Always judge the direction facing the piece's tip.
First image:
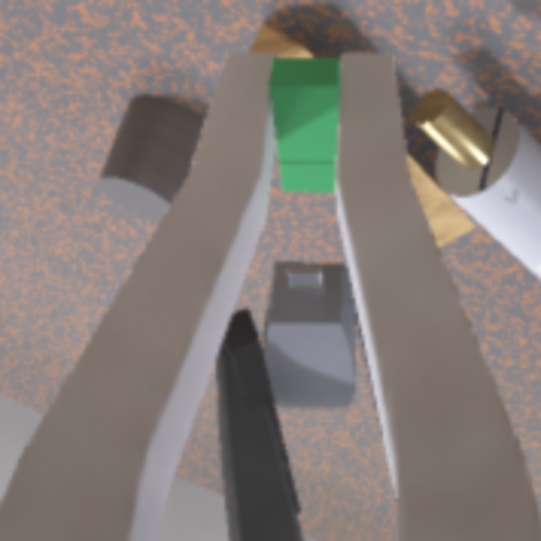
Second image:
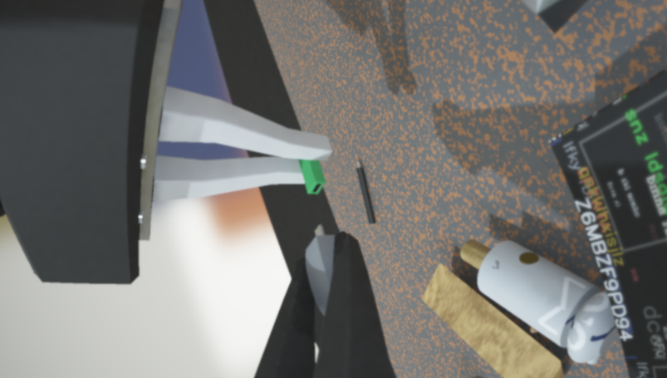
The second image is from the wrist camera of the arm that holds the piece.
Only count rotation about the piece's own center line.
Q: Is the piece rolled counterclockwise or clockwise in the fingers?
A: clockwise
